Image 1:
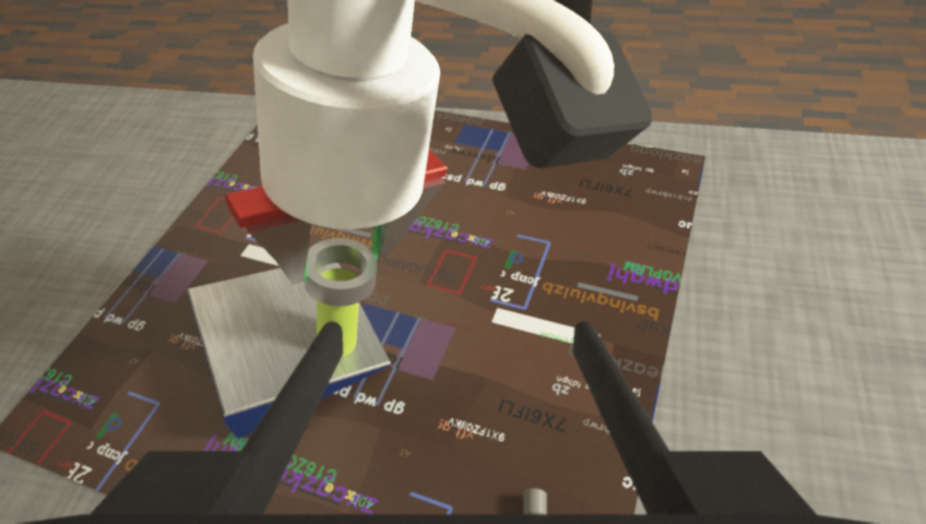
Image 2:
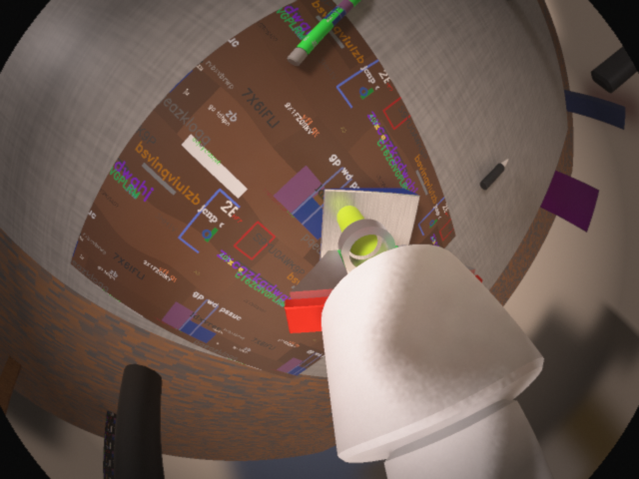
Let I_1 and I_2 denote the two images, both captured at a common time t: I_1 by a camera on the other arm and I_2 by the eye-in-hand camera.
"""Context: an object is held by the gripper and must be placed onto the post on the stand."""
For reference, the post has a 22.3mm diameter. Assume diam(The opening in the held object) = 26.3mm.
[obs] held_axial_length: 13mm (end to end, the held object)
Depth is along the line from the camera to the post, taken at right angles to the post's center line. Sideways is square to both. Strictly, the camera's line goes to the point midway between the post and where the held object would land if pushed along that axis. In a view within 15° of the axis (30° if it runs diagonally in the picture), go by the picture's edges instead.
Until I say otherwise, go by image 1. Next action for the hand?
It's lined up and straight, so guide it straight on.
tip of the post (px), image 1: (338, 283)
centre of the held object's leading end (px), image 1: (339, 280)
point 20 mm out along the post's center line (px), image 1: (339, 255)
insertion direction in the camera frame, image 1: [-0.16, 0.71, 0.68]
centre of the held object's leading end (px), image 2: (364, 243)
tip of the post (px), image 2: (362, 242)
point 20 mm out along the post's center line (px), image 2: (370, 257)
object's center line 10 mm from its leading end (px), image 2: (367, 250)
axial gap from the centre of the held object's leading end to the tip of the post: 3.2 mm
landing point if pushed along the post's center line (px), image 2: (362, 241)
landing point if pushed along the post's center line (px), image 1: (339, 284)
